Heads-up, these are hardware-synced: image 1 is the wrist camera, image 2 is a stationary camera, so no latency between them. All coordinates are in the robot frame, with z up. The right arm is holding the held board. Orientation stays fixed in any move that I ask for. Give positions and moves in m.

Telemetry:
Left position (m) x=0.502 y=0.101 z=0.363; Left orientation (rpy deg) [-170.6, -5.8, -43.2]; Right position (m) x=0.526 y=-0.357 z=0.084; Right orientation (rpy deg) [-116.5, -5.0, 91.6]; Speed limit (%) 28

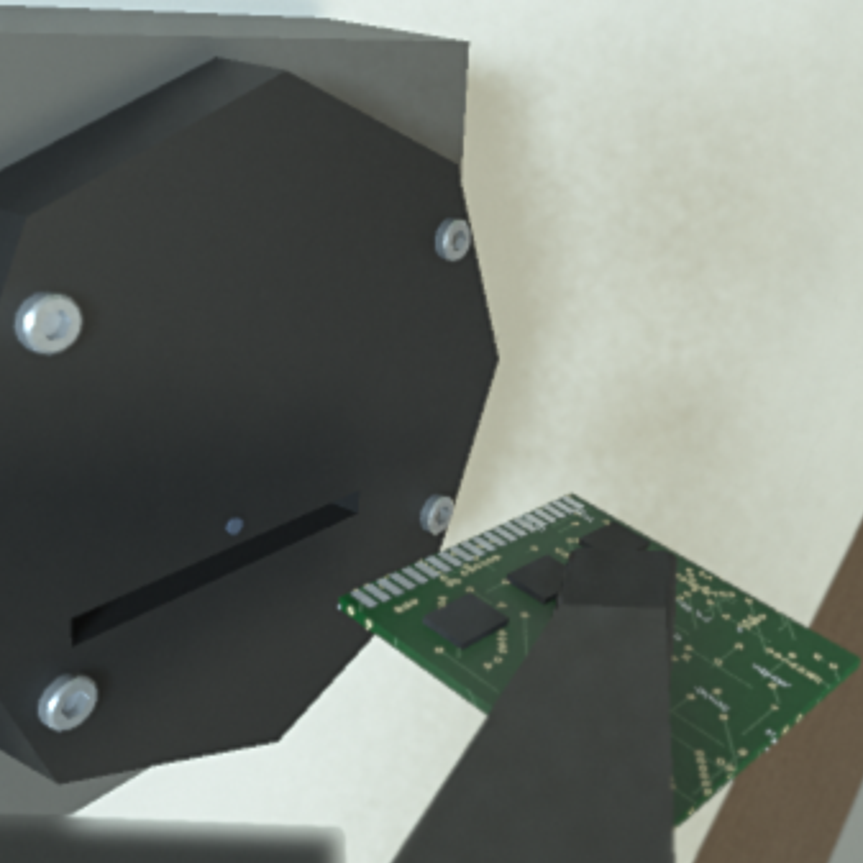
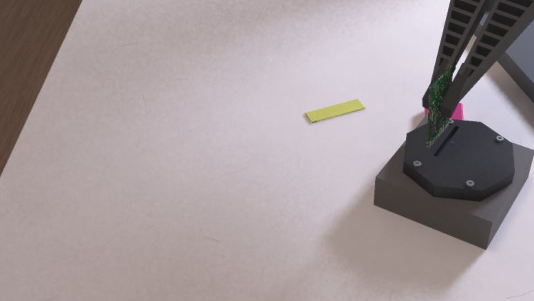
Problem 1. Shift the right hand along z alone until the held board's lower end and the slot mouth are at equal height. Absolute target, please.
x=0.526 y=-0.357 z=0.065
